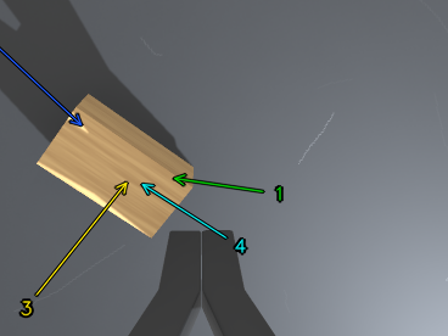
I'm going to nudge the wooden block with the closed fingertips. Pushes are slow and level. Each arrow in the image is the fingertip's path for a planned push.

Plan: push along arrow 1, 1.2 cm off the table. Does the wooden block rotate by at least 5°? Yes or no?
No
